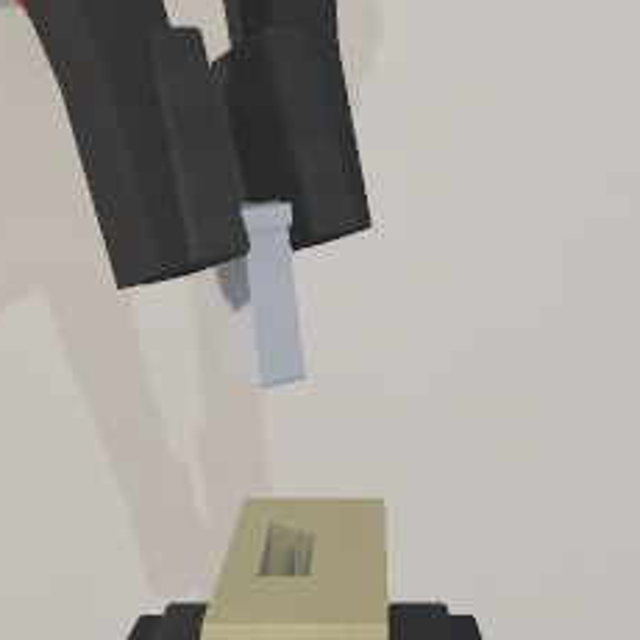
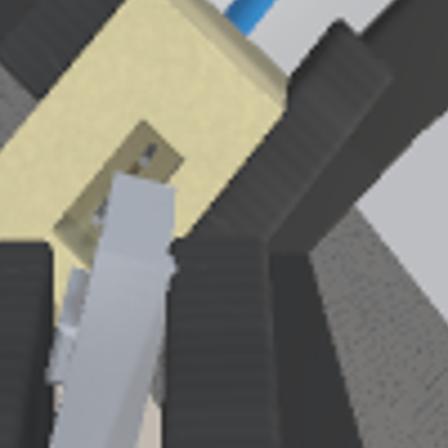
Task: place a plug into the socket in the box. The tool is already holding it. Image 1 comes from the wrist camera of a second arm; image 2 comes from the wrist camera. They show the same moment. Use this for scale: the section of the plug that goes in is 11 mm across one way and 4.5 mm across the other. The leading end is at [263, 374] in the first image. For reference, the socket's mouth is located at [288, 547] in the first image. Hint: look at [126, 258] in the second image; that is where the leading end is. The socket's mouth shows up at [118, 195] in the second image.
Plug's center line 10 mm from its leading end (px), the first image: [251, 272]
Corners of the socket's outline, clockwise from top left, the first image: [270, 521], [316, 521], [309, 576], [257, 576]
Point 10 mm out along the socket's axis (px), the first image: [289, 444]
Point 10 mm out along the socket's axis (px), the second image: [99, 227]
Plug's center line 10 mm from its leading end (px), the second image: [117, 321]
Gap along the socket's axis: 17 mm
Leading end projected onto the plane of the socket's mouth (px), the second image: [154, 198]
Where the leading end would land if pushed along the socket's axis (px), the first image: [262, 556]
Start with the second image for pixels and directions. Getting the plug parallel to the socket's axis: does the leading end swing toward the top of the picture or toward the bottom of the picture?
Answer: Down
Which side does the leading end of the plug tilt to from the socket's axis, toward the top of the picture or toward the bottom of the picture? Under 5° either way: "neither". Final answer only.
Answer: Up
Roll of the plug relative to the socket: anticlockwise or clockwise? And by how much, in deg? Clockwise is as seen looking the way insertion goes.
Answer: Anticlockwise, 27°
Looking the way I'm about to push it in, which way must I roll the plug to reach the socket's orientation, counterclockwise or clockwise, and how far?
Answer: Clockwise, 27°.
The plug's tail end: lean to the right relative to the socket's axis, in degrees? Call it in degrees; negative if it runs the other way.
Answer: 5
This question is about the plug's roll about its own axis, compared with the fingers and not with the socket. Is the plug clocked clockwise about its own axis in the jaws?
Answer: Yes
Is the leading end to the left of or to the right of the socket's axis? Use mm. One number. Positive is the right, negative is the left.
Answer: 3
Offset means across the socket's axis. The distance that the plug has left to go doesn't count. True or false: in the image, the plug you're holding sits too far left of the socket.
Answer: False
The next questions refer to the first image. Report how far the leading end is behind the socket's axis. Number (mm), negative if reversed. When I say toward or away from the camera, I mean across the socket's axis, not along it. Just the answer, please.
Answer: -2
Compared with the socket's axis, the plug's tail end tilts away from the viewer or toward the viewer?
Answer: Away
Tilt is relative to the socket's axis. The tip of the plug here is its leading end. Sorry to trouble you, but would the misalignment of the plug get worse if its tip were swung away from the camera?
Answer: No
